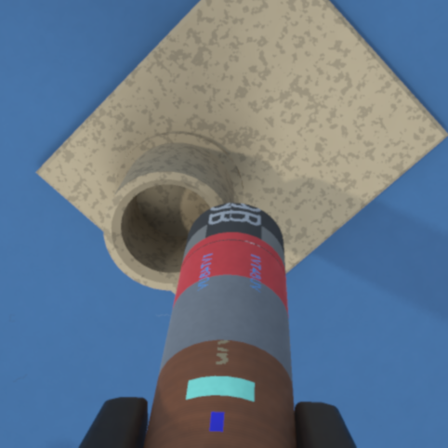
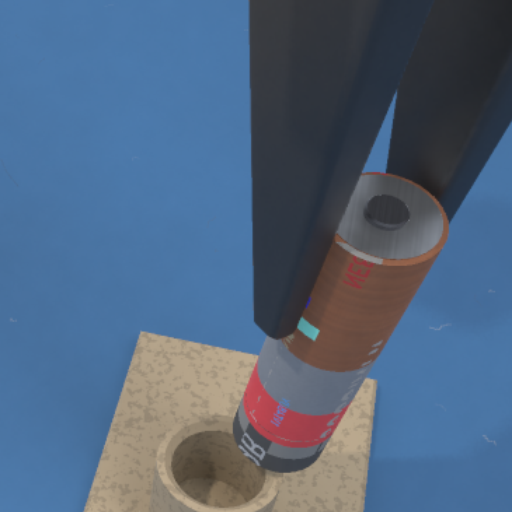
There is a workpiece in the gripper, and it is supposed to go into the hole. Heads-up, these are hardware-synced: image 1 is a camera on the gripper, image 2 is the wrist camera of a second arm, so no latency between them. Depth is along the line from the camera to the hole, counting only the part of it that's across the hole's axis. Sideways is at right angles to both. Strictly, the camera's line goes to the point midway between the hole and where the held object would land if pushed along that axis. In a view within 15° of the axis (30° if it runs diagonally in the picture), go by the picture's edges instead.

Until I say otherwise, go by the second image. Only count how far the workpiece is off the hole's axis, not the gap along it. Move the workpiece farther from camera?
No
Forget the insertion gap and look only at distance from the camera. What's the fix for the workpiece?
Move it toward the camera.
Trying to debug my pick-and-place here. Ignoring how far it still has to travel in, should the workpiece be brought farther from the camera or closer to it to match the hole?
Closer
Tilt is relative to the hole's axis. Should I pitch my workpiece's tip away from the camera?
No.
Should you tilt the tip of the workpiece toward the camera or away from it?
toward
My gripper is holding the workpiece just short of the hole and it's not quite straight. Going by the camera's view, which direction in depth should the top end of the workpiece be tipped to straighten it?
Away from the camera
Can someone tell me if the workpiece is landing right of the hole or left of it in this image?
It's landing right of it.
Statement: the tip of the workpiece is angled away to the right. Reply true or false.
false
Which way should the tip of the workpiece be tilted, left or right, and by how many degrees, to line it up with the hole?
Right, 4 degrees
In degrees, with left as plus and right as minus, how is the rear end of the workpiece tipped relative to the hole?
-4°
